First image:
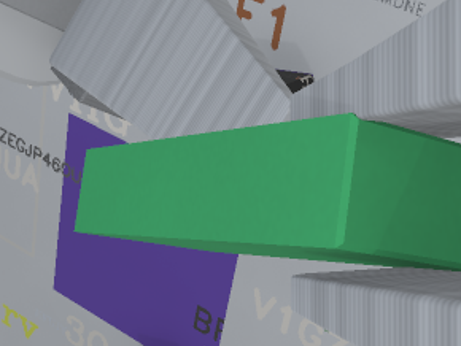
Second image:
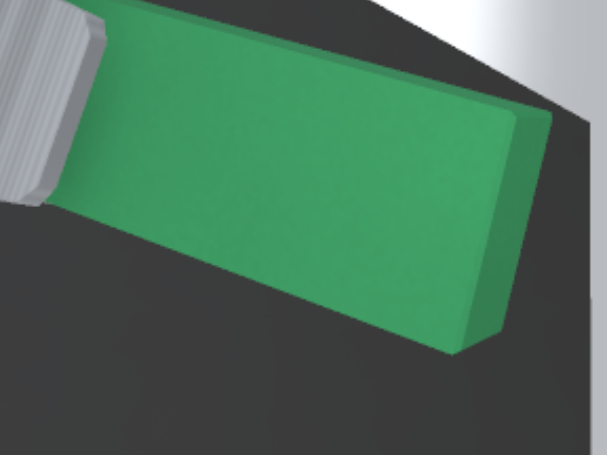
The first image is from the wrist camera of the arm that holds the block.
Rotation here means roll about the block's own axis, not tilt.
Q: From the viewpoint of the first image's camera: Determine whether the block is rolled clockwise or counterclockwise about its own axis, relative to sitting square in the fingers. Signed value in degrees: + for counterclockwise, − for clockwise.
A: -9.2
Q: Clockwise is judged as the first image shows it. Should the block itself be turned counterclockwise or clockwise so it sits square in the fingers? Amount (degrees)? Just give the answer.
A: Counterclockwise, 9.2°
